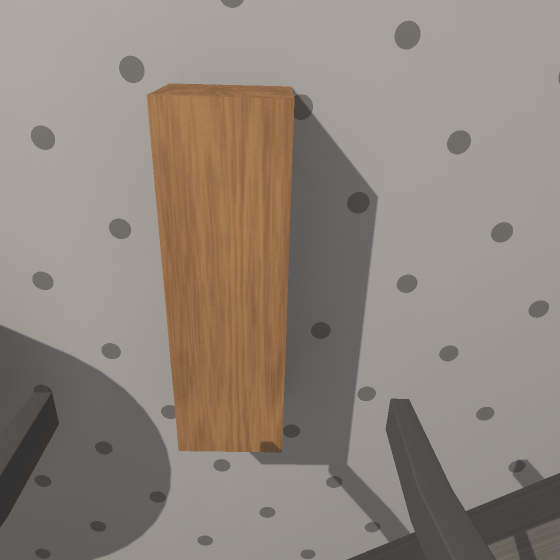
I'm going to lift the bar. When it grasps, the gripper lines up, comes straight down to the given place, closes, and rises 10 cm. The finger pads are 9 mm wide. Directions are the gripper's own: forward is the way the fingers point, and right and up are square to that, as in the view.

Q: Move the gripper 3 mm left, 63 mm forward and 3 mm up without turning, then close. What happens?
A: It's held firmly, and lifts cleanly.

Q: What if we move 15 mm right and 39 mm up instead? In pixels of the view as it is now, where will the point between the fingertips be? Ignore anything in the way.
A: (296, 251)

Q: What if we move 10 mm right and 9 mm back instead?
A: (265, 441)
